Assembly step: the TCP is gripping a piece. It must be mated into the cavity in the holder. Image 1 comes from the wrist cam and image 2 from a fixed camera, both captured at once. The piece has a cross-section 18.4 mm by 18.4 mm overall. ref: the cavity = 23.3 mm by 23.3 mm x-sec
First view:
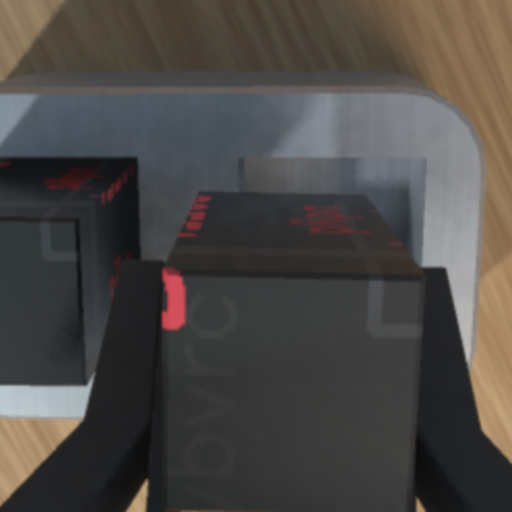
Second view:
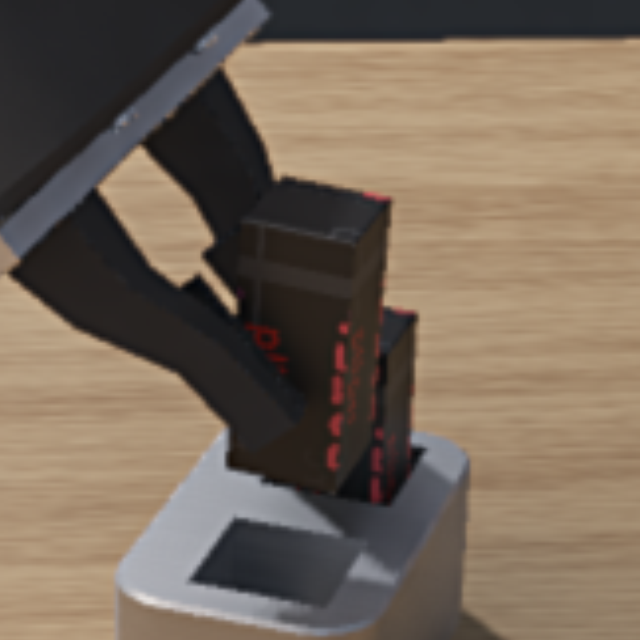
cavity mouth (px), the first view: [330, 249]
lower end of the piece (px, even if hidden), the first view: [279, 273]
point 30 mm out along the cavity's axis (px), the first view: [341, 315]
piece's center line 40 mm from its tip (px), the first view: [288, 379]
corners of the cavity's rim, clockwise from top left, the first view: [238, 157], [427, 157], [418, 337], [238, 335]
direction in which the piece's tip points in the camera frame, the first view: [0.03, -0.23, 0.97]
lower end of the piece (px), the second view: [298, 457]
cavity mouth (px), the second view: [278, 561]
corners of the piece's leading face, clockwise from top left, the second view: [265, 421], [367, 444], [332, 494], [228, 469]
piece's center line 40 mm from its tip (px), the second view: [315, 234]
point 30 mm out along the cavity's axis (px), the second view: [284, 396]
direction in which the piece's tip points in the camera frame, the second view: [-0.07, 0.86, 0.50]
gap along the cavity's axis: 16.2 mm
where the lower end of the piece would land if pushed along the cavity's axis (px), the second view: [295, 544]
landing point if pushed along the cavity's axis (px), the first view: [280, 242]
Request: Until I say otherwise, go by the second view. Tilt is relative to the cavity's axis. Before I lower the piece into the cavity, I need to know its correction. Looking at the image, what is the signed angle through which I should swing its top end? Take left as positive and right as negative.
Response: 2°
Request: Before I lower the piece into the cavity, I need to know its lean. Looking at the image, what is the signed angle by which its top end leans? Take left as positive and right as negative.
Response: -2°
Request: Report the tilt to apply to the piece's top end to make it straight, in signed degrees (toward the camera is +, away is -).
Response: -2°
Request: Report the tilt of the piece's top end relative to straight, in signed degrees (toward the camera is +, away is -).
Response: +2°
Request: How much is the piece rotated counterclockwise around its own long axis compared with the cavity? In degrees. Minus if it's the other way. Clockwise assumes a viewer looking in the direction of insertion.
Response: -1
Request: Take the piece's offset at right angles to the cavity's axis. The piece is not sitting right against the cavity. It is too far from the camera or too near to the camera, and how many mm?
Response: Too far from the camera, by 5.8 mm.
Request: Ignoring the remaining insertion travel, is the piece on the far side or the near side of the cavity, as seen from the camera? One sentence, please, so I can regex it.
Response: It is on the far side.
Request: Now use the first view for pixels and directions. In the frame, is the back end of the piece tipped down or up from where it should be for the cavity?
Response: up
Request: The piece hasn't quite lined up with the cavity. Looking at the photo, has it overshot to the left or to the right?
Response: It has overshot to the left.
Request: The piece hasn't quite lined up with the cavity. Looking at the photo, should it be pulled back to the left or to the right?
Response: It should be pulled back to the right.
